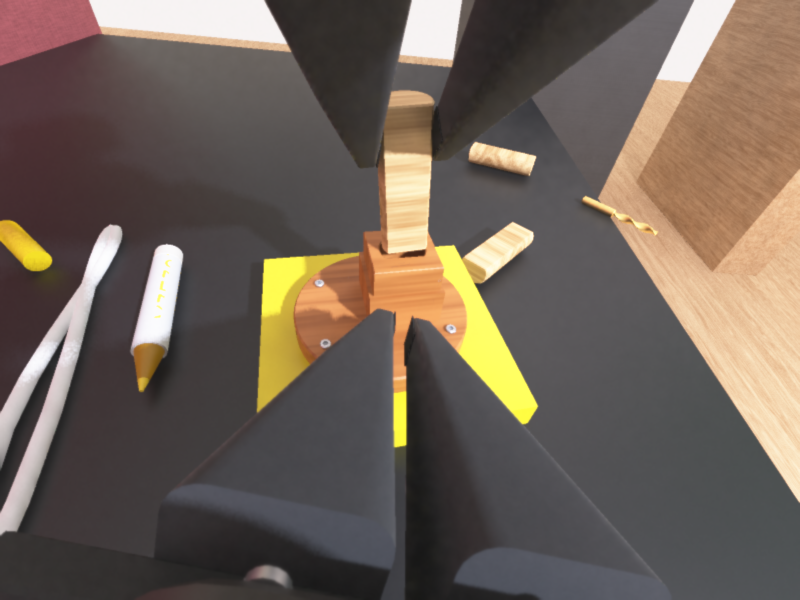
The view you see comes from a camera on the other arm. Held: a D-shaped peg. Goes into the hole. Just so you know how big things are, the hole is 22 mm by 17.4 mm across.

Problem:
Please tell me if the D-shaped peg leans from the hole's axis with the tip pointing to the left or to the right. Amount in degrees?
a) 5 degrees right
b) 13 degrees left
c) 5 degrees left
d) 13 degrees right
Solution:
a

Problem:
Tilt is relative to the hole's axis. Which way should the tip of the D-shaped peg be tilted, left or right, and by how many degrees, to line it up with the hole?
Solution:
Left, 5 degrees

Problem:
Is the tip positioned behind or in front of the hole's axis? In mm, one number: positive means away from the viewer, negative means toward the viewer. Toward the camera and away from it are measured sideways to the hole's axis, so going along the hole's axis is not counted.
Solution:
+0.9

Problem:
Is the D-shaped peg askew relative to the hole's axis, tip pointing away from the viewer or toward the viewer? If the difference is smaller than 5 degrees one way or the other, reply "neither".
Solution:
neither

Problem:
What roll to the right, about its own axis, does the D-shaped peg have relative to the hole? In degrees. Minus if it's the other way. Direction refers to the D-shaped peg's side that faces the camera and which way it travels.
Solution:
-2
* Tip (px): (404, 244)
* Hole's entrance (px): (402, 248)
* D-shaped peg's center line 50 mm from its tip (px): (404, 138)
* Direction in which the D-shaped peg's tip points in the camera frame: [0.01, 0.70, 0.72]
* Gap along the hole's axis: 2.0 mm
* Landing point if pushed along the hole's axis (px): (403, 247)
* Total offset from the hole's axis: 1.1 mm
